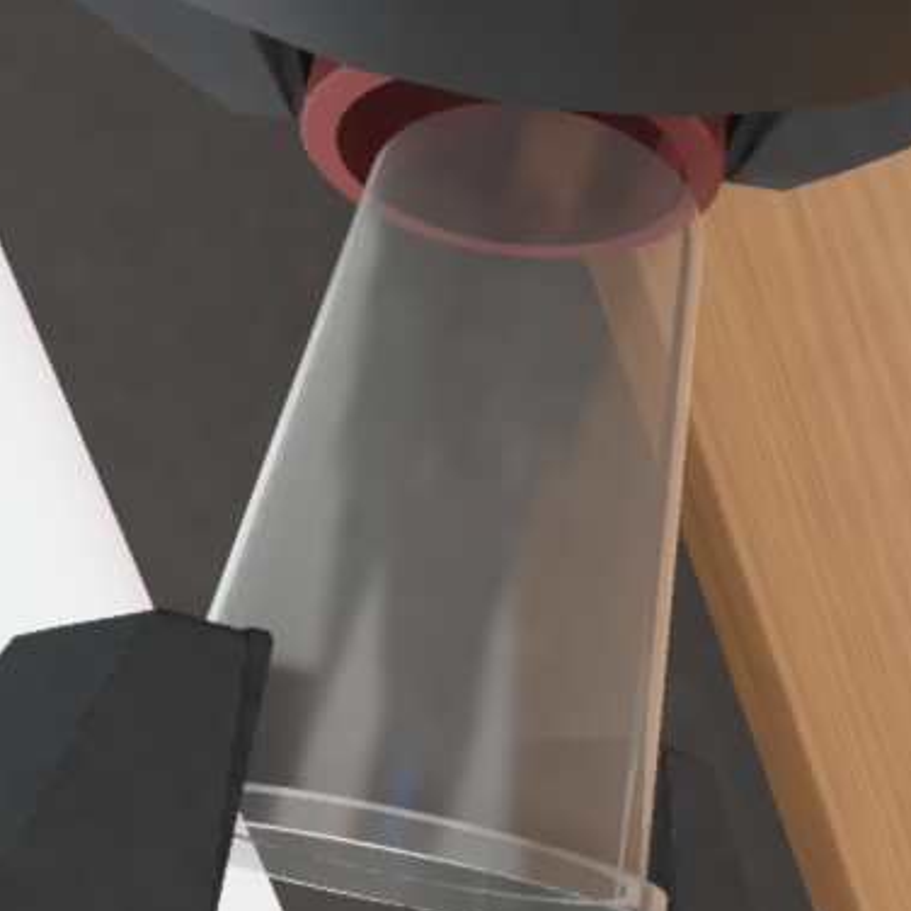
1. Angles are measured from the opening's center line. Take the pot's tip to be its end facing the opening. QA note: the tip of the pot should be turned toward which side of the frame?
Left

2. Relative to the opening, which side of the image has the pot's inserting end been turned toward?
Right

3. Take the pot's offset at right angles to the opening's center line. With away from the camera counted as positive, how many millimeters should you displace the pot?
1.6 mm

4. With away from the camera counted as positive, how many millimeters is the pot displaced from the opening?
-1.6 mm

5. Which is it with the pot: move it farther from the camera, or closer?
Move it farther from the camera, 1.6 mm.

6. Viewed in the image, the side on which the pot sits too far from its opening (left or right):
Right

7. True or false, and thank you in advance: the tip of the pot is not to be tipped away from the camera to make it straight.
True

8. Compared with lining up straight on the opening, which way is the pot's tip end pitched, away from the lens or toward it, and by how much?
Away from the lens, 12°
